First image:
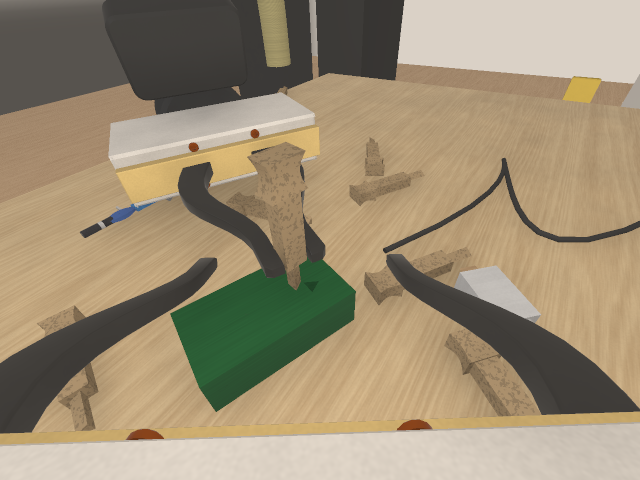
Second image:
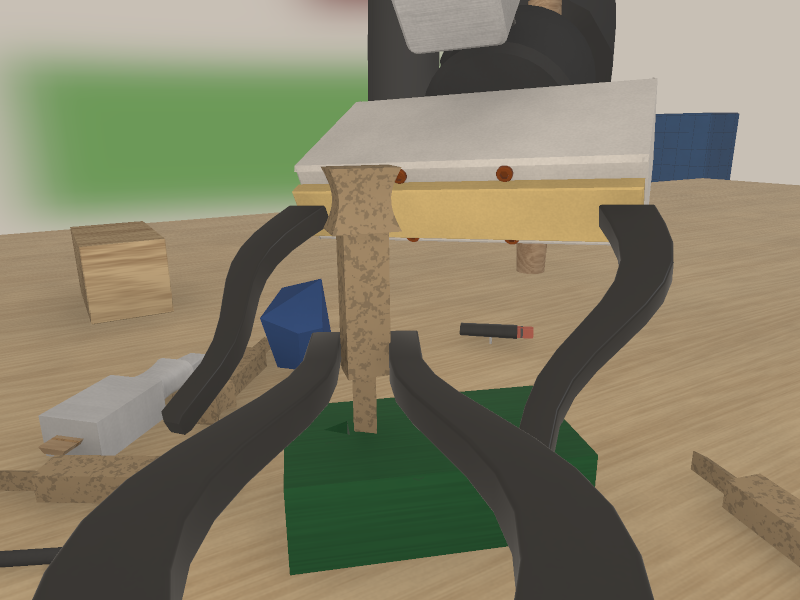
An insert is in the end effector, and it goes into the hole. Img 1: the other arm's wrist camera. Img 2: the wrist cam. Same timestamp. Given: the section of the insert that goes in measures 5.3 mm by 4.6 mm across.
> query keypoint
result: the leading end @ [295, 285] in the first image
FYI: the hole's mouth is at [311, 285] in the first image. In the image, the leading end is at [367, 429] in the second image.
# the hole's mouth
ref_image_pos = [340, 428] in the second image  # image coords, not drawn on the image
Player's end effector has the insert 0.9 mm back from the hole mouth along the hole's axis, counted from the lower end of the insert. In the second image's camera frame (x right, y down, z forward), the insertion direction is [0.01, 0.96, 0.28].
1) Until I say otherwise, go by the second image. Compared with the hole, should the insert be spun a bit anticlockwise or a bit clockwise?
clockwise
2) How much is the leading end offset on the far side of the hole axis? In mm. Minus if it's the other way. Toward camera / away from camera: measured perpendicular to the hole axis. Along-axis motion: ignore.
-2.8
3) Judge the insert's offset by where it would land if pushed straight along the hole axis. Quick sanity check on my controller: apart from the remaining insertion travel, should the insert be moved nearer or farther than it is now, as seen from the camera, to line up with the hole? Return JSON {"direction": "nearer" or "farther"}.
{"direction": "farther"}
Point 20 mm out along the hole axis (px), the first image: [308, 249]
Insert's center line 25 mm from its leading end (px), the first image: [288, 239]
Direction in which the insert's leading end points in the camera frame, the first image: [0.04, 0.76, 0.65]
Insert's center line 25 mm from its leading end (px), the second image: [364, 323]
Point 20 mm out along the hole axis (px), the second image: [336, 345]
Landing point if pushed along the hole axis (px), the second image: [367, 432]
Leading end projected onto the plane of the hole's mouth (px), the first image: [295, 286]
